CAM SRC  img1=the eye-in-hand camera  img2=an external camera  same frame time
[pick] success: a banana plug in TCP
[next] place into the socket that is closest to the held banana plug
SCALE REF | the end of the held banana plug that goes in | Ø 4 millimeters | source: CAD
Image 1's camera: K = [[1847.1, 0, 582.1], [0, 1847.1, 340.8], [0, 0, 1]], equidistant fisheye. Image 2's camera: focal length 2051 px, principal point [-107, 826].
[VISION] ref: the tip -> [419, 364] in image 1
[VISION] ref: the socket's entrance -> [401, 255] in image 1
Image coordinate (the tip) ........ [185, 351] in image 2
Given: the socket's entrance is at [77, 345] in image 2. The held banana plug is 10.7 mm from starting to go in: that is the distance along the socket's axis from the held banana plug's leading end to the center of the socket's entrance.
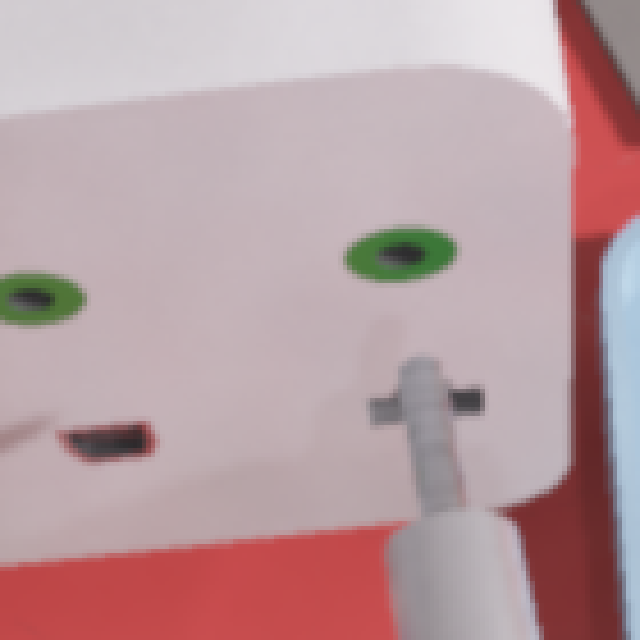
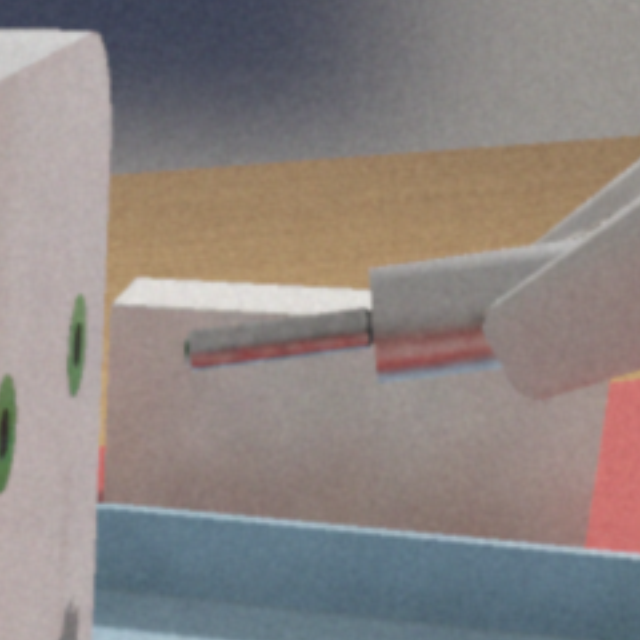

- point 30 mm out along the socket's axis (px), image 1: [435, 579]
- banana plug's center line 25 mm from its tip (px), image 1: [464, 622]
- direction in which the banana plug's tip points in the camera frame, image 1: [-0.19, -0.79, 0.58]
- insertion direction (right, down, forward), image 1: [-0.13, -0.89, 0.43]
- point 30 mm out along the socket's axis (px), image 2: [387, 362]
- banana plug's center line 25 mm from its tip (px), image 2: [449, 316]
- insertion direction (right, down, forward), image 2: [-0.96, -0.11, 0.24]
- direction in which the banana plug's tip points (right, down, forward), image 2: [-0.96, 0.07, 0.26]
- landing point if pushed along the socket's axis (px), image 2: [78, 346]
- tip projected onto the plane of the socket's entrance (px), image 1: [407, 255]
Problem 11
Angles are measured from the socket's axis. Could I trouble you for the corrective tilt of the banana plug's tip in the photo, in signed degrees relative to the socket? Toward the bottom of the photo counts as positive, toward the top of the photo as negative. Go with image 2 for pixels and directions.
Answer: -11°
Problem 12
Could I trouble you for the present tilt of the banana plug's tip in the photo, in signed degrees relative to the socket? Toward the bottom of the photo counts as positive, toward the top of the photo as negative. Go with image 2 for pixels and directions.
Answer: +11°
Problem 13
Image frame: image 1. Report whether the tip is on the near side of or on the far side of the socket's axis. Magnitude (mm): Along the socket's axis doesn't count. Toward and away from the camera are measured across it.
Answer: 0 mm
